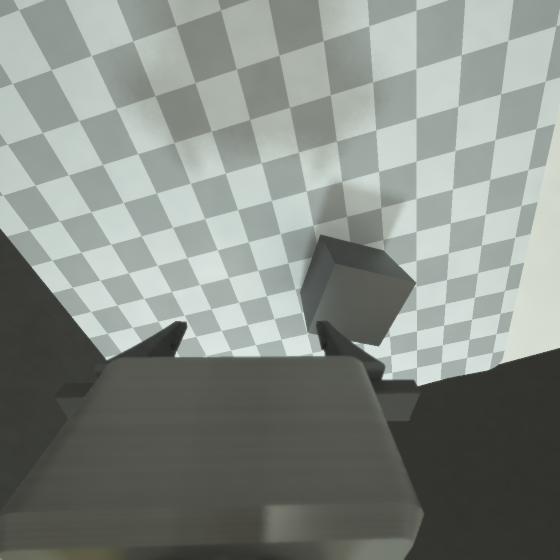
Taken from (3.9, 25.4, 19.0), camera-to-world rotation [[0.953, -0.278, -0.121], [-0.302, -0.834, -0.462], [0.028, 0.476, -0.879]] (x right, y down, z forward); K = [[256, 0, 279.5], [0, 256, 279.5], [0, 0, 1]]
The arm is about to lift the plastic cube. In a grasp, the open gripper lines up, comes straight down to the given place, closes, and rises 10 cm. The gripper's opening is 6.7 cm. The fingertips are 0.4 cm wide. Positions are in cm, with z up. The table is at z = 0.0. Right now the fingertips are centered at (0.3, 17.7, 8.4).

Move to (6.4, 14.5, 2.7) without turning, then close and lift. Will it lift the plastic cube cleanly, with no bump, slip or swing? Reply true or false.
true

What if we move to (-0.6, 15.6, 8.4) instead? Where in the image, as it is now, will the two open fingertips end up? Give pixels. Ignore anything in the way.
(190, 357) and (309, 356)

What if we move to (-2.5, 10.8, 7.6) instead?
(200, 404) and (298, 403)

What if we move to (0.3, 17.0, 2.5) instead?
(215, 281) and (306, 282)

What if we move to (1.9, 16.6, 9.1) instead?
(221, 341) and (353, 341)
